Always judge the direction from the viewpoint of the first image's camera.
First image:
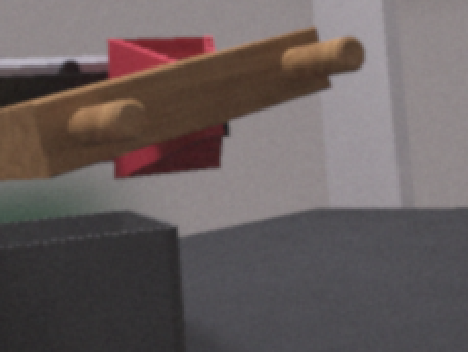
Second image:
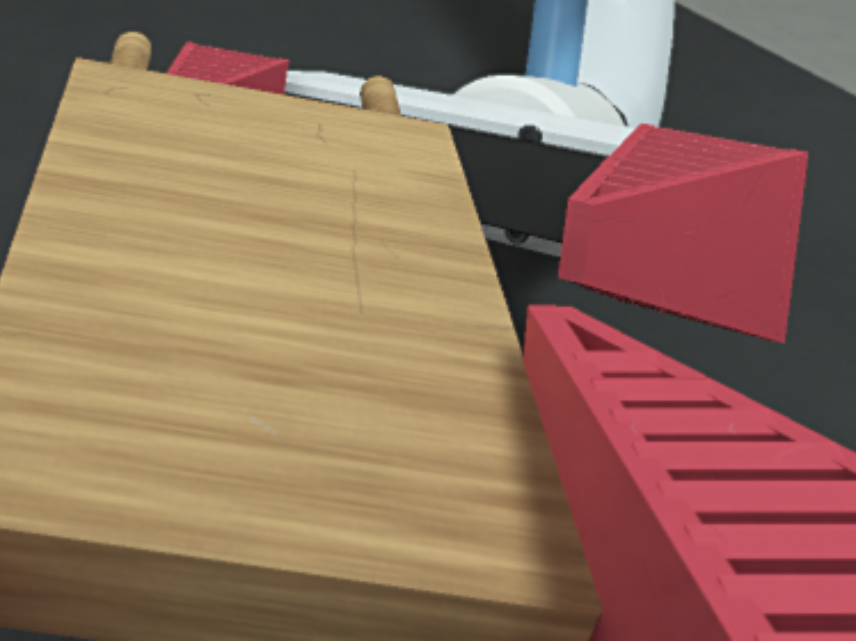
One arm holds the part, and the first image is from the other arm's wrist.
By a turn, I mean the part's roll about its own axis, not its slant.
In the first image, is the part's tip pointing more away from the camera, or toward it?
toward
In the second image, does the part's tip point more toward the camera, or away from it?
away
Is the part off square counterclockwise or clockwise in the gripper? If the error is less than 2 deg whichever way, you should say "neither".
counterclockwise
